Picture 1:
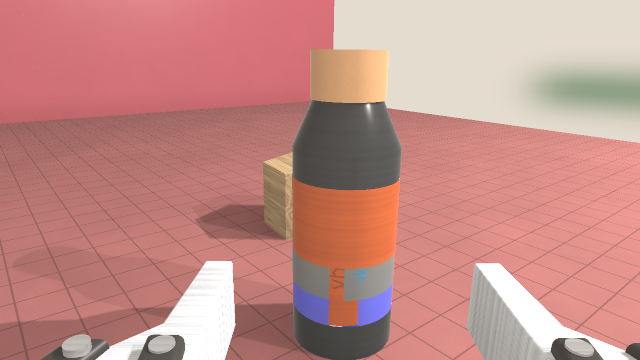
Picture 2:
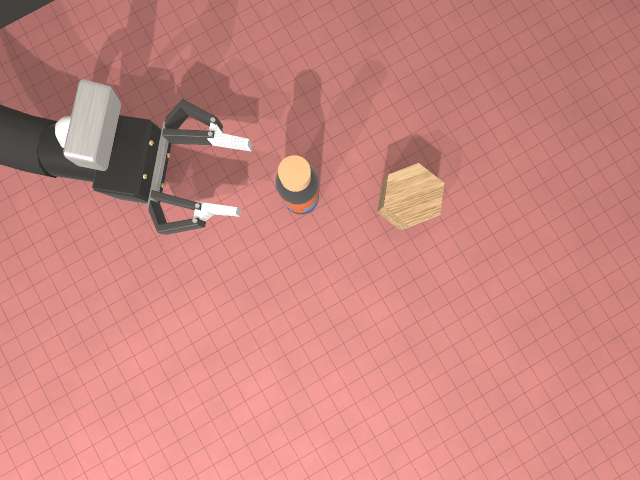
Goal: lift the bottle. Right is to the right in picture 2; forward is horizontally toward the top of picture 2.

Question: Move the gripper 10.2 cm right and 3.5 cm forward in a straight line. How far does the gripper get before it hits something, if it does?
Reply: About 4.5 cm
